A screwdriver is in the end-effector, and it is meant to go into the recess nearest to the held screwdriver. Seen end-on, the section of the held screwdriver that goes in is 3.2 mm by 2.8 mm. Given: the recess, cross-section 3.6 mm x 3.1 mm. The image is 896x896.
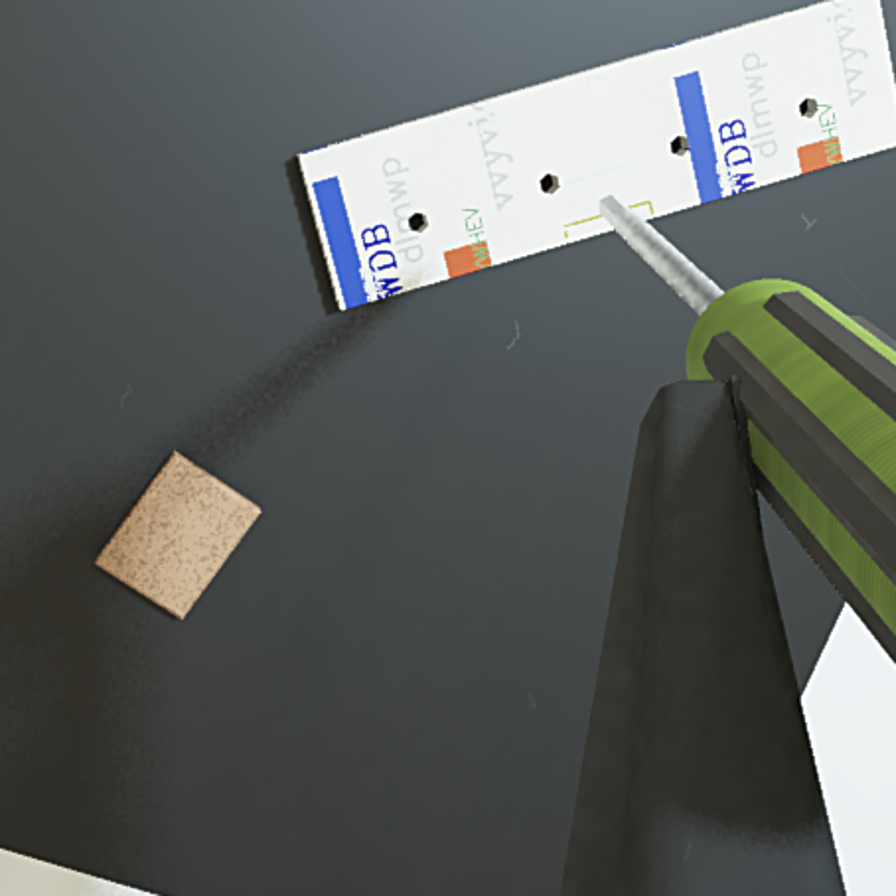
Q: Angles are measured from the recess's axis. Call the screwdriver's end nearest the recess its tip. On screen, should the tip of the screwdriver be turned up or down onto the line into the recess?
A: down
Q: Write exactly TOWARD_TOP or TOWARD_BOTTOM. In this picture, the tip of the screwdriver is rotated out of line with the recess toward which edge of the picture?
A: TOWARD_TOP
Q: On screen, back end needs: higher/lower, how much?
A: Higher, 7.4°
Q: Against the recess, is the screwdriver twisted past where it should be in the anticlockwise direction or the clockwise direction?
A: clockwise
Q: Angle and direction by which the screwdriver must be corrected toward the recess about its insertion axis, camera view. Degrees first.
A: 14.5° counterclockwise
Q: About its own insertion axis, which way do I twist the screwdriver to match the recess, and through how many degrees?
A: Counterclockwise, through 14.5 degrees.
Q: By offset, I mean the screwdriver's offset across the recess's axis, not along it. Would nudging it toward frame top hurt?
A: No
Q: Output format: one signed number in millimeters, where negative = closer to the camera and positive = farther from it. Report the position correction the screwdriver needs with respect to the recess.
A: 3
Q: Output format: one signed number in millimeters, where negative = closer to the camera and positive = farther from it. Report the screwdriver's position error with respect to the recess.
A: -3
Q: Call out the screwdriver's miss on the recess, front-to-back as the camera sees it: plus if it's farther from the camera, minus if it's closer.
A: -3 mm
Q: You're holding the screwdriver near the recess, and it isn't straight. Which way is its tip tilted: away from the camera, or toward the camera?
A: away
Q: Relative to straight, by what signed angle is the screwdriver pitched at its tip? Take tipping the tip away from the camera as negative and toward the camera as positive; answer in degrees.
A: -6.3°
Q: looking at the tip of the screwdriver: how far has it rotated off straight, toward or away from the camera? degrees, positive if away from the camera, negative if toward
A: +6.3°
